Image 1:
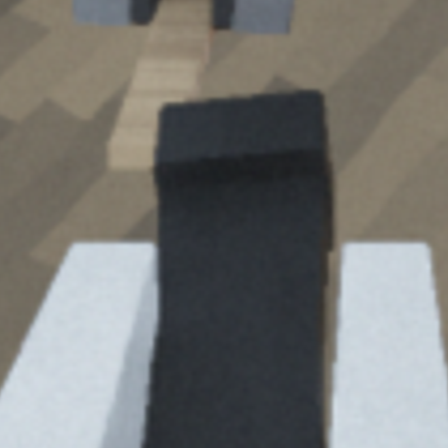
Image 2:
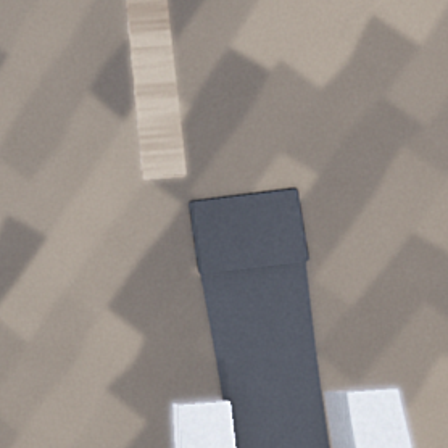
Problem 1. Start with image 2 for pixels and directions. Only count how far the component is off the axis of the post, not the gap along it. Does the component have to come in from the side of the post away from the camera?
No
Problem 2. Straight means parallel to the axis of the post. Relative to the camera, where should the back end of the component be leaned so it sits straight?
Toward the camera
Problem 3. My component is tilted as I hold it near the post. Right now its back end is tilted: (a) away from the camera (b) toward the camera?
a
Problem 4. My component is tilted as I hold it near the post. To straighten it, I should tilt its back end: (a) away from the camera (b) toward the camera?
b
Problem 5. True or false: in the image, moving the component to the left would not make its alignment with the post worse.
True
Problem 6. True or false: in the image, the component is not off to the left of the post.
True
